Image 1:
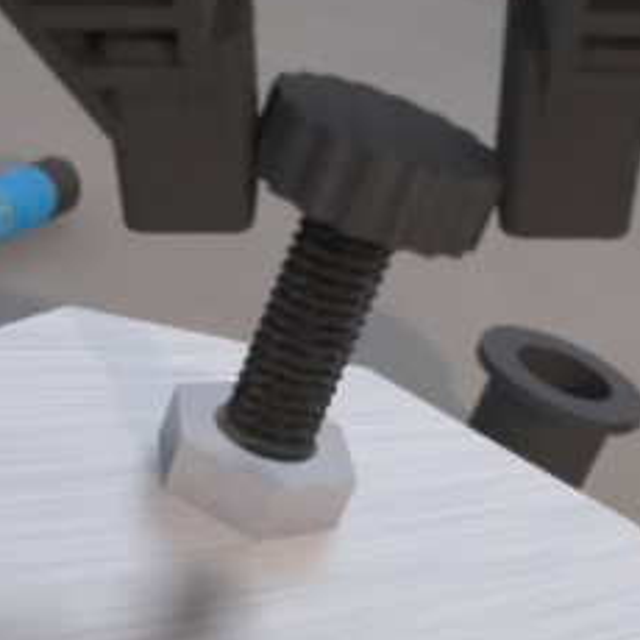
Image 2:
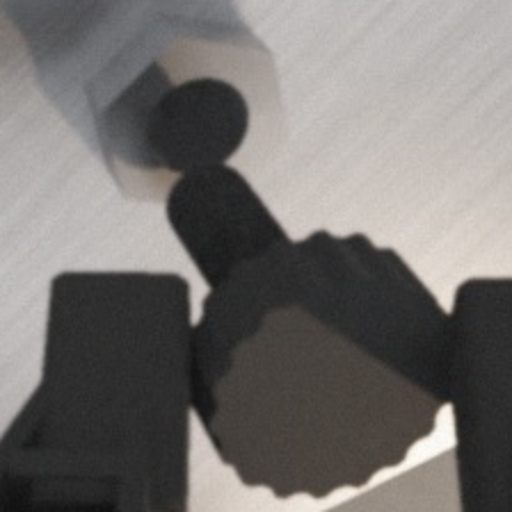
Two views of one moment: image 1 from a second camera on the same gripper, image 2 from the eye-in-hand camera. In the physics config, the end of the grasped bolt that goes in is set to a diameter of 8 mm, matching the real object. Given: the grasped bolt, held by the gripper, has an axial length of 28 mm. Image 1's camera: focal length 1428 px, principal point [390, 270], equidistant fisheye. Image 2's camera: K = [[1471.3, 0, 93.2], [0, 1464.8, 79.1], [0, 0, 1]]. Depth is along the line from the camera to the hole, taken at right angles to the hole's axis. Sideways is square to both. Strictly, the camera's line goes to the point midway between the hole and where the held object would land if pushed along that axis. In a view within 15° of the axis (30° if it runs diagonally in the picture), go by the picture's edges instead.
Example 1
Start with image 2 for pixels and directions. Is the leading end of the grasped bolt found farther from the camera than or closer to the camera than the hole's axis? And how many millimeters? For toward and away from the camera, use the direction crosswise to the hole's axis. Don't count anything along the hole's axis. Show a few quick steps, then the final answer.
Image 2: leading end at [206, 200], hole at [198, 126]
Image 1: leading end at [268, 428], hole at [265, 431]
Let g be the gap along the axis, d the offset away from image 2's camera, and s the offset to the right in image 2
s ≈ -3.2 mm
In image 2 it looks 5.5 mm out along the axis: 0.55 g + 0.83 d + 0.02 s = 5.5
In image 1 it looks 0.4 mm out along the axis: 0.89 g - 0.37 d + 0.27 s = 0.4
Solving: g = 3.3 mm, d = 4.5 mm
So: farther, 4.5 mm
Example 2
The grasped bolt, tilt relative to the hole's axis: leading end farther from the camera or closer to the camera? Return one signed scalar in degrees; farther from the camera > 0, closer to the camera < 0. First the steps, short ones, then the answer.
If it were straight, the grasped bolt would be seen about 36° from end-on
It's seen about 36° from end-on
Its rear end leans 36 - 36 = 0°
So: 0
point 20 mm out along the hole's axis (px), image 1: [348, 228]
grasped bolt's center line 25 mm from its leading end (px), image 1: [380, 155]
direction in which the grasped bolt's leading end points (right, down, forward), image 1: [-0.37, 0.87, 0.33]
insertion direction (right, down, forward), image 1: [-0.37, 0.87, 0.33]
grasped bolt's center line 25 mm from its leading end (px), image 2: [323, 370]
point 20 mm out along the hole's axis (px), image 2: [286, 245]
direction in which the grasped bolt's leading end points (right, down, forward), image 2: [-0.27, -0.42, 0.87]
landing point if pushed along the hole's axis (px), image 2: [194, 182]
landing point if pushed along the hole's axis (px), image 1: [255, 460]
